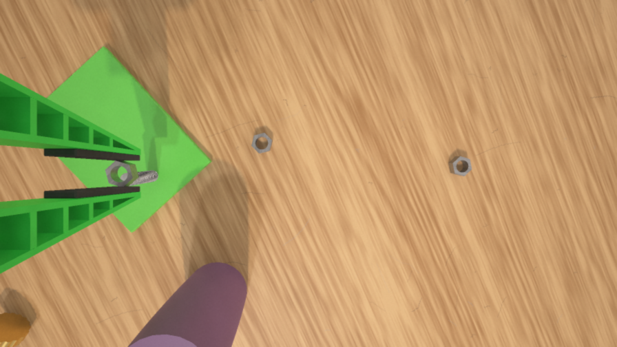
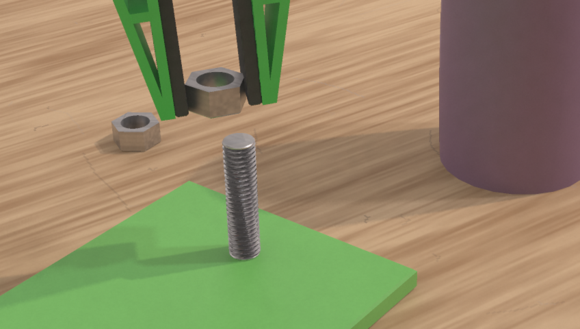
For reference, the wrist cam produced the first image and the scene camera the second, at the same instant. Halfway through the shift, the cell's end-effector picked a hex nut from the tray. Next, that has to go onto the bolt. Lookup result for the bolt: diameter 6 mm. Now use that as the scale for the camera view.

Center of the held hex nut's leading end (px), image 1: [125, 173]
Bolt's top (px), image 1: [126, 179]
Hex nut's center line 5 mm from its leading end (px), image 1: [119, 174]
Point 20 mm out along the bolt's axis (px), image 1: [95, 184]
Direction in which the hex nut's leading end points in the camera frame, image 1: [-0.07, -0.08, 0.99]
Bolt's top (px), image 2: [238, 140]
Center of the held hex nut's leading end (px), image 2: [216, 106]
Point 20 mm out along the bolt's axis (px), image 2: [232, 34]
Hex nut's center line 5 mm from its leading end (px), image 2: [215, 79]
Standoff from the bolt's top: 5.6 mm
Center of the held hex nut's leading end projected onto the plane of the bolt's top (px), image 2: [218, 134]
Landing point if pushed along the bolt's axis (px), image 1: [133, 172]
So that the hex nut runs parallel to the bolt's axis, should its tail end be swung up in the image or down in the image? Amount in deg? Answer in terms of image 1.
Up, 1°
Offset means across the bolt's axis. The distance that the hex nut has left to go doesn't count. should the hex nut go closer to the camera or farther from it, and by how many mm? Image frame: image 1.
farther from the camera, 3.4 mm
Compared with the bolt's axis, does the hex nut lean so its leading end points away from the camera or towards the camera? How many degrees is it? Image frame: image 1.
Away, 2°
